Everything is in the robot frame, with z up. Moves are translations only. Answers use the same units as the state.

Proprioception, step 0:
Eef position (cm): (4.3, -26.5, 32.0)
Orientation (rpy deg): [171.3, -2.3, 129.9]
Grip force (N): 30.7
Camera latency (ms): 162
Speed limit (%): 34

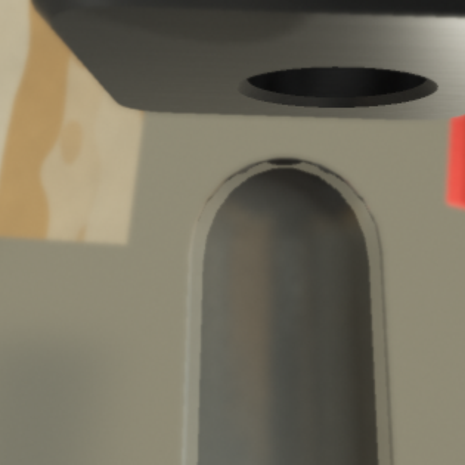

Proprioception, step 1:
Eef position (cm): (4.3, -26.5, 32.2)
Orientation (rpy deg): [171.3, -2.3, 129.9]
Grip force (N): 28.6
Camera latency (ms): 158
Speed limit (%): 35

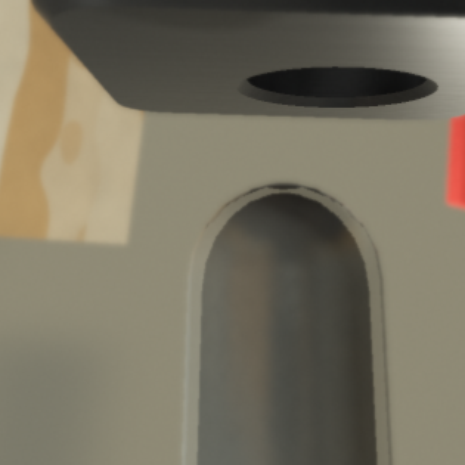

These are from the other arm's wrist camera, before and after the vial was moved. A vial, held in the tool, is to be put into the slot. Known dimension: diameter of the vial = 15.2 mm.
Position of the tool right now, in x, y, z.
(4.3, -26.5, 32.2)
